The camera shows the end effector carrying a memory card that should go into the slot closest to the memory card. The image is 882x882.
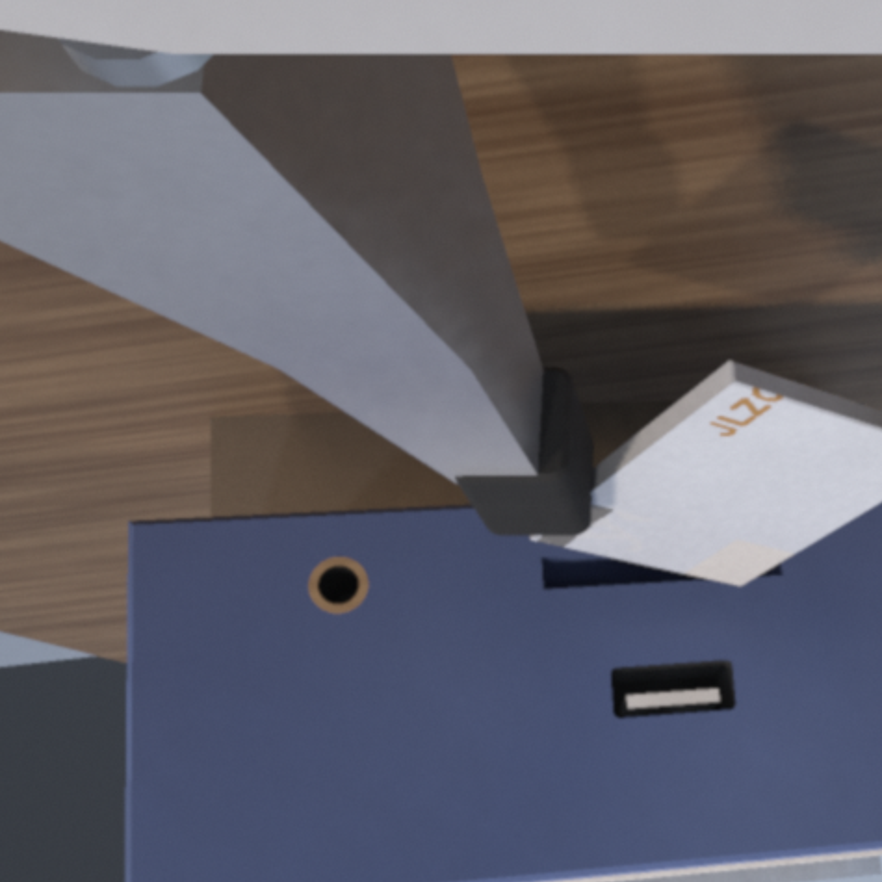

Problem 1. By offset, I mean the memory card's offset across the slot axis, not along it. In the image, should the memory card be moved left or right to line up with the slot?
Right
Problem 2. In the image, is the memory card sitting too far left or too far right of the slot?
Left
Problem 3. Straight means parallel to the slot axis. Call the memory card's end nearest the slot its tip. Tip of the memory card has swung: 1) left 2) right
1
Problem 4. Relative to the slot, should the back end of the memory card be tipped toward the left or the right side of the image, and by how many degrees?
Toward the left side, 28 degrees
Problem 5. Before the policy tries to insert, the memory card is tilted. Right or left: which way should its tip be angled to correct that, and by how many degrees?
Right, 28 degrees
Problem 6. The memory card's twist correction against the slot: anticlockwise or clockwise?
The twist correction is anticlockwise.
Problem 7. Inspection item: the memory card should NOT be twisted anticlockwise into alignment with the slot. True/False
False
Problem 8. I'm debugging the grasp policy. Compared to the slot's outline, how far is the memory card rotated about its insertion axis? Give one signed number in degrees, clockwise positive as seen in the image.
6°
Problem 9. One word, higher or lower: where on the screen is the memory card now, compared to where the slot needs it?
lower
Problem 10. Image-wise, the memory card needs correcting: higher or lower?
Higher
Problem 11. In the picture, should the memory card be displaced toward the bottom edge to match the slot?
No
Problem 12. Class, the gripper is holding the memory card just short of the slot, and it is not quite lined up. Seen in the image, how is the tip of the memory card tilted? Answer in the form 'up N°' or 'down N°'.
down 11°
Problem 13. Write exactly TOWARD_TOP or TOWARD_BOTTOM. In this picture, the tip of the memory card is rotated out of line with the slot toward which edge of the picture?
TOWARD_BOTTOM
